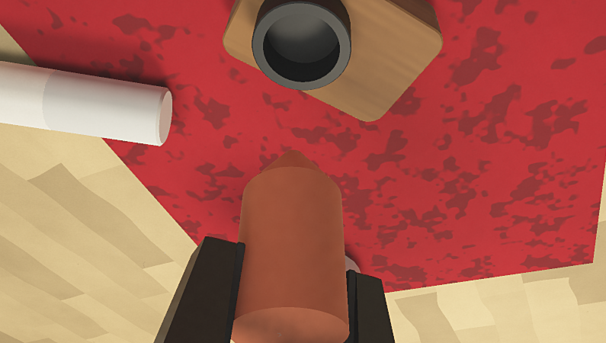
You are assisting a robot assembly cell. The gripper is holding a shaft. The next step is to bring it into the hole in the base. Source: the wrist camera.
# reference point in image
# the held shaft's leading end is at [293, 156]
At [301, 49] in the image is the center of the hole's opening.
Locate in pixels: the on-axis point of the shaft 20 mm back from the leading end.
[291, 222]
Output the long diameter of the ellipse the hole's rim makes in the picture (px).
77
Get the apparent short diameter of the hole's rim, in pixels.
68
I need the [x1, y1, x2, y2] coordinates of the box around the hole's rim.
[263, 13, 339, 82]
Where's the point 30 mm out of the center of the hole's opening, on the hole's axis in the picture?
[295, 113]
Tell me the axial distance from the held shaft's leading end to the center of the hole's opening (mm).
40
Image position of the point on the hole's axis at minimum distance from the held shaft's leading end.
[292, 140]
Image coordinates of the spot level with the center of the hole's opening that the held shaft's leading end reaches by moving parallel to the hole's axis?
[302, 65]
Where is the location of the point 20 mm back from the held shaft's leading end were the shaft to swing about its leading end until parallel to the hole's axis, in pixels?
[287, 219]
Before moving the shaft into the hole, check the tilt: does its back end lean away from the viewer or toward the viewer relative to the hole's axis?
Away
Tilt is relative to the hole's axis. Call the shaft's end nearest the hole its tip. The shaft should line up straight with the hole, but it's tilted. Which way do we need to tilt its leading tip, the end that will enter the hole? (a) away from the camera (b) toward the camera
a
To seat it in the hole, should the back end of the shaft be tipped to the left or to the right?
left
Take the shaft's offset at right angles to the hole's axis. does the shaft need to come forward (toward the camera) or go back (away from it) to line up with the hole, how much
forward, 5 mm
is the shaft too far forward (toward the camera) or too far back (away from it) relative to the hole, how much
too far back, 5 mm
